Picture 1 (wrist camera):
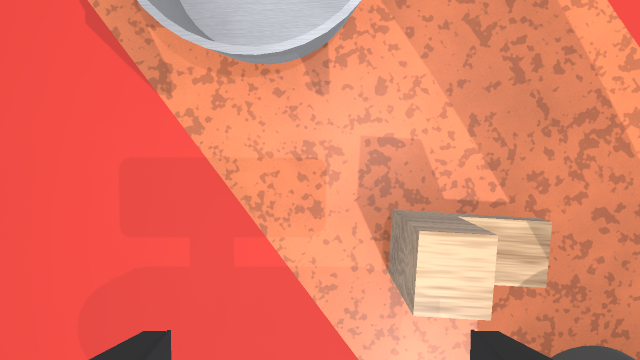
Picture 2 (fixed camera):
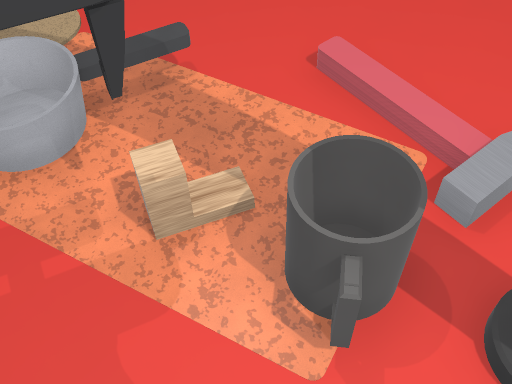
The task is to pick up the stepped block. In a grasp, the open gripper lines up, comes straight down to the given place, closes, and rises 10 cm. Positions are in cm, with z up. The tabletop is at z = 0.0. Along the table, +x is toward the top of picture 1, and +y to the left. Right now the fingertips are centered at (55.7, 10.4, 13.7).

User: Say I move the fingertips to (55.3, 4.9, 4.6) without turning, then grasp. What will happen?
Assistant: It's held firmly, and lifts cleanly.
